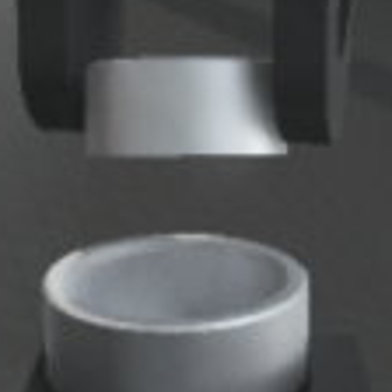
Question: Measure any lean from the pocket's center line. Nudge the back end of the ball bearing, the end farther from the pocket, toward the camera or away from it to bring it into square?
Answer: Toward the camera
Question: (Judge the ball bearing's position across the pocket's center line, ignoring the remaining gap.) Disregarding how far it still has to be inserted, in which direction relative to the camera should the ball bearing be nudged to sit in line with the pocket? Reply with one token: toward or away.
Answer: toward
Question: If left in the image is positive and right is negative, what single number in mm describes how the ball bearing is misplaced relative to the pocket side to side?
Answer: -1 mm
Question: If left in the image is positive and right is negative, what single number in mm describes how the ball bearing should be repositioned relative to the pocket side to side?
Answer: +1 mm
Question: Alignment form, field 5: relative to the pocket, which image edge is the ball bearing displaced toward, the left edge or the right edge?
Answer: Right edge
